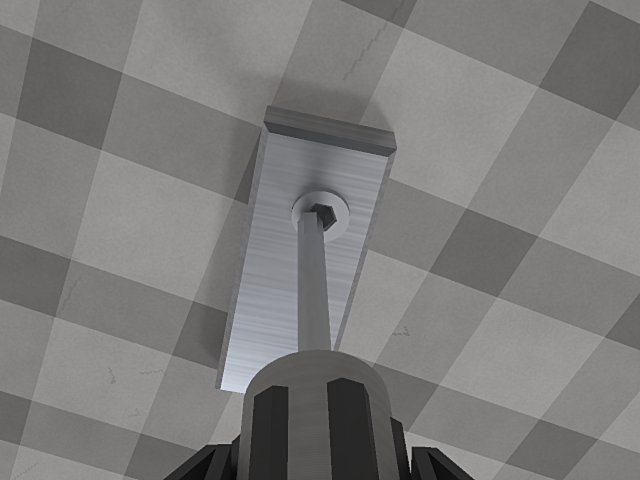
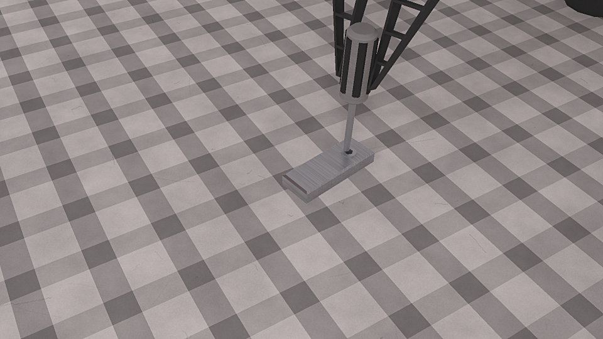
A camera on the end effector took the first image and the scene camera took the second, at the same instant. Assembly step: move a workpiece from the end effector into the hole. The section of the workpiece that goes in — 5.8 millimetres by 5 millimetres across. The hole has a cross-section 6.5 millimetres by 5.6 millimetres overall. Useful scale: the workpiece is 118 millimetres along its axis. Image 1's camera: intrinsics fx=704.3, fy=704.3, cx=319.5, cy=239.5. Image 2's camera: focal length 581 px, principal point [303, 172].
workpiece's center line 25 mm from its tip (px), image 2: [349, 127]

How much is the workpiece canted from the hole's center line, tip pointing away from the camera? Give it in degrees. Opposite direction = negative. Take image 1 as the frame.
-1
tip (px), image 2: [346, 149]
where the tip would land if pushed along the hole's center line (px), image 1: [310, 218]
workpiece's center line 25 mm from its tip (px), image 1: [312, 283]
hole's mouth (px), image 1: [320, 217]

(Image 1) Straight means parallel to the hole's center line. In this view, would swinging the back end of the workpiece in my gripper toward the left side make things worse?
No

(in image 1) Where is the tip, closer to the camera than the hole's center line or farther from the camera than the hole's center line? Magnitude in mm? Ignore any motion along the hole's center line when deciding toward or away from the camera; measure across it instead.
0.5 mm farther

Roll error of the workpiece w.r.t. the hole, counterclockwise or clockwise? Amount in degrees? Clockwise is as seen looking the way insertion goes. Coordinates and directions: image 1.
12 degrees counterclockwise

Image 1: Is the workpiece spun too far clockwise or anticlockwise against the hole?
anticlockwise
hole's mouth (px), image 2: [348, 151]
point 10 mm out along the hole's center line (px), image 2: [349, 142]
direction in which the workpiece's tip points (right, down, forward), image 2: [-0.05, 0.71, 0.70]
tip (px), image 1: [310, 221]
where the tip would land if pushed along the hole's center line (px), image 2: [346, 150]
